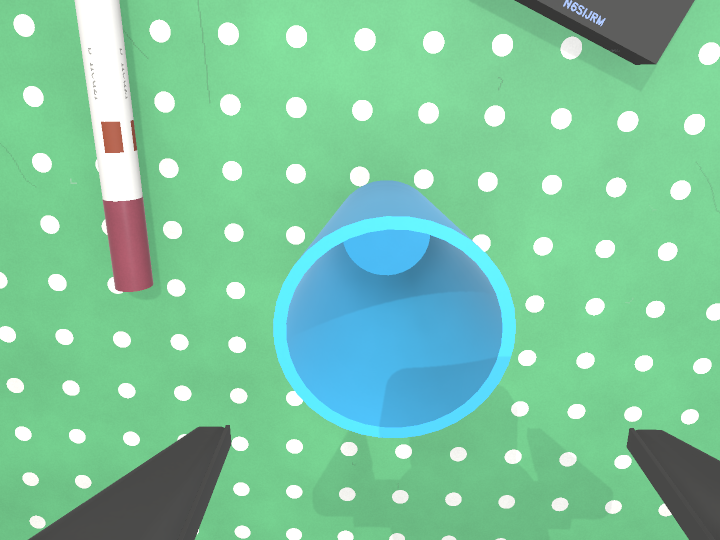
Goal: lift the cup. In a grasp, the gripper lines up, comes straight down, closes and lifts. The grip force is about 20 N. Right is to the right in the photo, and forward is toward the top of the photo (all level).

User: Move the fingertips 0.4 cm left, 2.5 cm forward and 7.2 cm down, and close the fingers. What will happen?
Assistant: It slips out as the fingers close.

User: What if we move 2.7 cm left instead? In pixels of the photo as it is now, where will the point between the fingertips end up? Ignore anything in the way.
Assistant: (282, 433)

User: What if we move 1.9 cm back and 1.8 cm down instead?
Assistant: (417, 460)

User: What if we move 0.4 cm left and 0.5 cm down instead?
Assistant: (405, 420)
